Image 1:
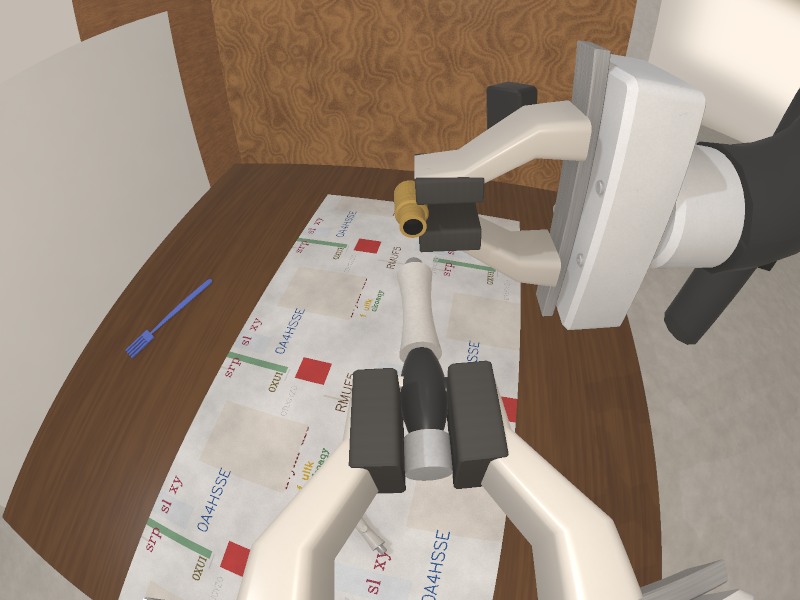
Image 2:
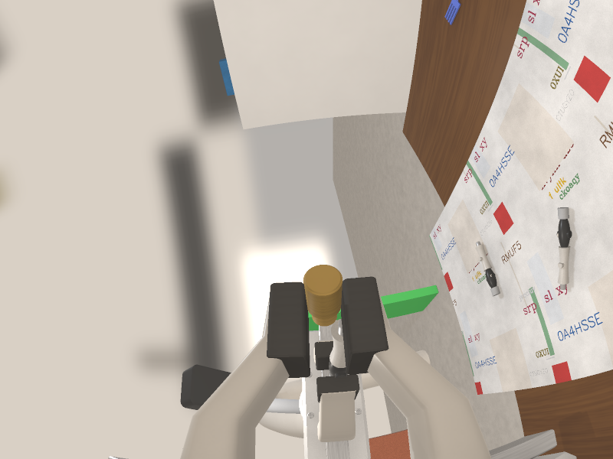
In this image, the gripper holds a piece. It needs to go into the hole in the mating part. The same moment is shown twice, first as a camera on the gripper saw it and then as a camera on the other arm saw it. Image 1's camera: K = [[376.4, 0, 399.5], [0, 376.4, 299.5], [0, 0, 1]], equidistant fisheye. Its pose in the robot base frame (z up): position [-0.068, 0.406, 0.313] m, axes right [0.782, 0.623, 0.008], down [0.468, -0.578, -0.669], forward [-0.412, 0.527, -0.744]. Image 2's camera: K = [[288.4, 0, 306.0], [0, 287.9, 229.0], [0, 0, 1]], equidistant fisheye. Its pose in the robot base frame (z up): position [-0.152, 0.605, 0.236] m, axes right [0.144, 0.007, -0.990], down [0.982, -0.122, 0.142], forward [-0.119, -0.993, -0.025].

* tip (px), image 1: (413, 263)
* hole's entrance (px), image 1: (413, 227)
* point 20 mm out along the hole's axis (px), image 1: (416, 263)
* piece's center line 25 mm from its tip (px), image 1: (417, 315)
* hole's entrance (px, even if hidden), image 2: (324, 315)
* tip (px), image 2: (345, 323)
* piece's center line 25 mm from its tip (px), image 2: (342, 346)
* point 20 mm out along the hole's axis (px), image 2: (325, 337)
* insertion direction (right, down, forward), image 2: [-0.07, -0.73, -0.68]
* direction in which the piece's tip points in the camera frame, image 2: [-0.05, -0.73, -0.68]
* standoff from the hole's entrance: 9.7 mm
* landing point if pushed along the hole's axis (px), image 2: (346, 311)
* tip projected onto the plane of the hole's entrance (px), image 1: (412, 245)
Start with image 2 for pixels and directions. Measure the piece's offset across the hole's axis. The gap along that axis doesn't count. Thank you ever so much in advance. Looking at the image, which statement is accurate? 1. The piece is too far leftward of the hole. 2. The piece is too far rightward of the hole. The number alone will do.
2
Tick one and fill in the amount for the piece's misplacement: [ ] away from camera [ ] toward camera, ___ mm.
Away from camera, 1.7 mm
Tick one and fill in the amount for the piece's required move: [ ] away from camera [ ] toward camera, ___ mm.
Toward camera, 1.7 mm
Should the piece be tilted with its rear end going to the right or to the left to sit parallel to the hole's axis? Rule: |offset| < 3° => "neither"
neither
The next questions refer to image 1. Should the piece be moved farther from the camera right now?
No
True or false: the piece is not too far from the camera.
False
